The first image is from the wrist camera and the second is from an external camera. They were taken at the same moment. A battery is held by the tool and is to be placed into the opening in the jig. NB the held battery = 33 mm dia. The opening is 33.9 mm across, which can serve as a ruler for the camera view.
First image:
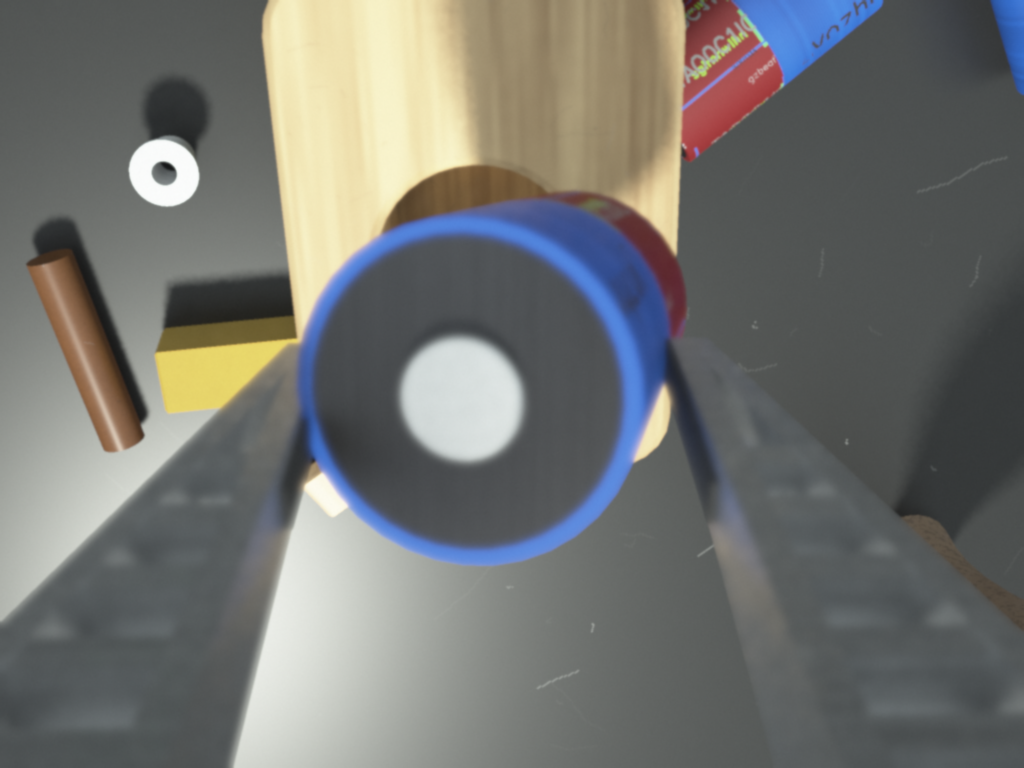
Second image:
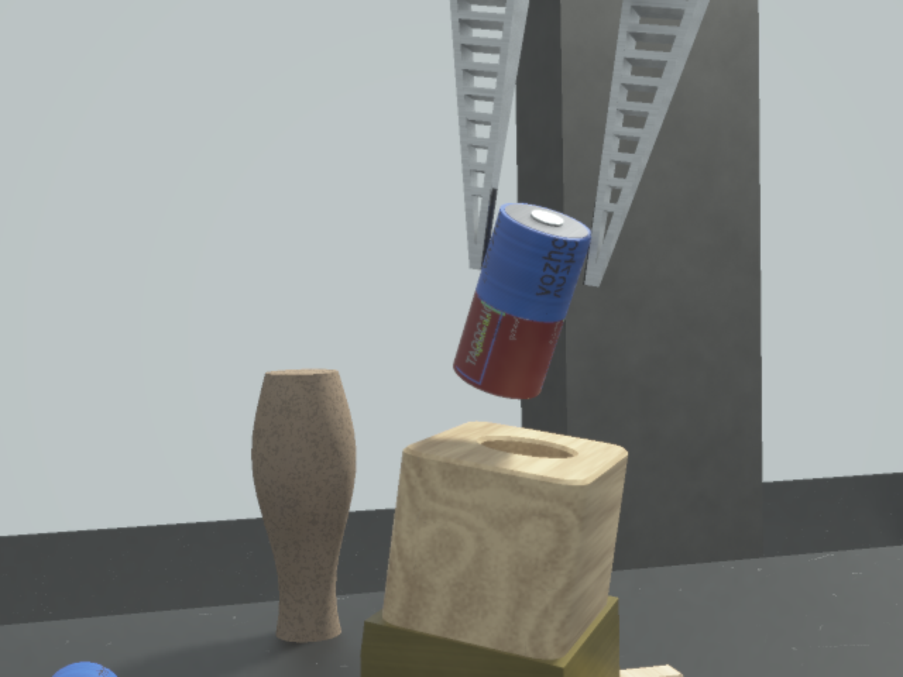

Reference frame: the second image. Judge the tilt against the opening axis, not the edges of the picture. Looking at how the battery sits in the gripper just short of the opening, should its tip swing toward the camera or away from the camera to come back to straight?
Its tip should swing 16° toward the camera.
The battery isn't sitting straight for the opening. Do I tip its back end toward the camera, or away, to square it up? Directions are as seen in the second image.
Away
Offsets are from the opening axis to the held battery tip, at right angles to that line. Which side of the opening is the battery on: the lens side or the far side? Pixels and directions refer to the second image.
the far side
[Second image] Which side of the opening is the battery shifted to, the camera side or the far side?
The far side, 2.1 mm.
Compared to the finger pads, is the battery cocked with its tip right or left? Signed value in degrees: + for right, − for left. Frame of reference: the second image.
-13
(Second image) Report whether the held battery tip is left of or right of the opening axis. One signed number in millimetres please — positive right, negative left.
-14.1
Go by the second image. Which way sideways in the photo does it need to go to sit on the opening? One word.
right
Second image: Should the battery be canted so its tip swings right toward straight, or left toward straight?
Right
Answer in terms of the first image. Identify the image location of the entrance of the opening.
[477, 268]
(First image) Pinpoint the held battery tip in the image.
[572, 305]
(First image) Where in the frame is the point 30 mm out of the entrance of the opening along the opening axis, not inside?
[474, 336]
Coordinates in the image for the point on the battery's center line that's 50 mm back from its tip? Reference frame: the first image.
[491, 373]
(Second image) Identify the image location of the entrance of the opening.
[527, 446]
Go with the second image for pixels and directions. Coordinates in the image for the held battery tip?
[496, 377]
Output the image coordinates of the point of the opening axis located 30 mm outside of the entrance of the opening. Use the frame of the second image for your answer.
[538, 364]
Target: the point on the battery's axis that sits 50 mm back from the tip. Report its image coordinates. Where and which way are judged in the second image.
[537, 250]
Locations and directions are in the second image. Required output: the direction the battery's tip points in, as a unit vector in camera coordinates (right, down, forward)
[-0.27, 0.89, 0.36]
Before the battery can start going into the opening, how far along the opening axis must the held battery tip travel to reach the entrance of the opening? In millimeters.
22.8 mm
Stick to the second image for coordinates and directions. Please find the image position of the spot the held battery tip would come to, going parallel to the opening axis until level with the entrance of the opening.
[488, 440]
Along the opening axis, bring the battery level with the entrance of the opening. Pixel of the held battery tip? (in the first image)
[563, 257]
